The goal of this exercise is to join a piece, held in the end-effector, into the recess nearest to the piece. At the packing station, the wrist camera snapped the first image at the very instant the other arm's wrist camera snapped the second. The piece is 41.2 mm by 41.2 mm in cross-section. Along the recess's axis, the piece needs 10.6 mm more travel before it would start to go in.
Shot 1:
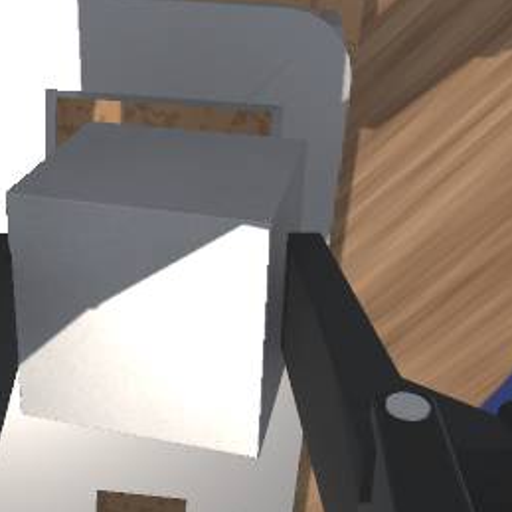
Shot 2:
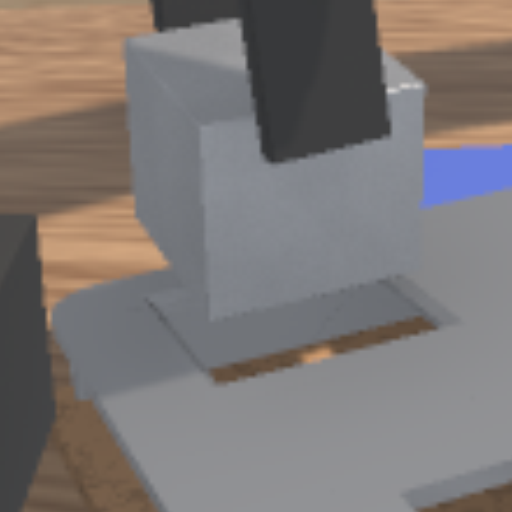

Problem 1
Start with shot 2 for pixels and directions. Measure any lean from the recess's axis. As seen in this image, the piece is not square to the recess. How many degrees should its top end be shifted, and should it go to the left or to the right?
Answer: 5 degrees, to the left
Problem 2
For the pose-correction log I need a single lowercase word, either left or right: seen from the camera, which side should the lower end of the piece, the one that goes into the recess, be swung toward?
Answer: right
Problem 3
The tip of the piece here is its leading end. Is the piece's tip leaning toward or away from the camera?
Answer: It's leaning away from the camera.
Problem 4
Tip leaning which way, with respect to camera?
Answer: Away from the camera.
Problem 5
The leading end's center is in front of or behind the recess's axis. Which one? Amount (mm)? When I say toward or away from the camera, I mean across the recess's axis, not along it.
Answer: behind, 7.6 mm
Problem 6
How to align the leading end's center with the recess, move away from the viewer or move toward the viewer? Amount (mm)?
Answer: toward, 7.6 mm
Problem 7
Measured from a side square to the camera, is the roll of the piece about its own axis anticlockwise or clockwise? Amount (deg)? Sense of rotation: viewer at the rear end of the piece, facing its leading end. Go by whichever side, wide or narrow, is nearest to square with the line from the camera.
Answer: anticlockwise, 22°
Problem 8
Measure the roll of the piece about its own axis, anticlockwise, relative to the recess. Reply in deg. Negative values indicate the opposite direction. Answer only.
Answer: +3
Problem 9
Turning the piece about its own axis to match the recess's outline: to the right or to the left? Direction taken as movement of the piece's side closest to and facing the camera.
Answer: left
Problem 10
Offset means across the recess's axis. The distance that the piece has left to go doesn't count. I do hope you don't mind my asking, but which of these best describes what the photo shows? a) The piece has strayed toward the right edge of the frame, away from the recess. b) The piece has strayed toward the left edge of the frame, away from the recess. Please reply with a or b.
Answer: b
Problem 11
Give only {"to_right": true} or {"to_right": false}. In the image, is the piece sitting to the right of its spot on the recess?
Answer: {"to_right": false}
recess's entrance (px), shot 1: (156, 208)
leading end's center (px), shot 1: (193, 231)
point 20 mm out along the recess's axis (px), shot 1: (146, 249)
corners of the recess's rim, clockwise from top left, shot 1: (54, 99), (272, 115), (252, 310), (53, 292)
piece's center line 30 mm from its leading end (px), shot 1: (148, 304)
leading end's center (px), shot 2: (273, 243)
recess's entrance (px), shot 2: (295, 309)
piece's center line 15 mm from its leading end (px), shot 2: (271, 173)
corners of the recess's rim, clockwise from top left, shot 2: (154, 297), (359, 249), (449, 321), (220, 379)
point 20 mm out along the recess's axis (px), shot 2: (283, 208)
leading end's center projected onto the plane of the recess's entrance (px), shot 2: (279, 295)
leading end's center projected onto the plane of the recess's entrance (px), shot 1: (196, 210)
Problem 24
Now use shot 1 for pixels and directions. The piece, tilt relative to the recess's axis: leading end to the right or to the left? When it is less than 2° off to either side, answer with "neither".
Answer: right
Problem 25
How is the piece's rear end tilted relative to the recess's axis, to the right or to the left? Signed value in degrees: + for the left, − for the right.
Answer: +11
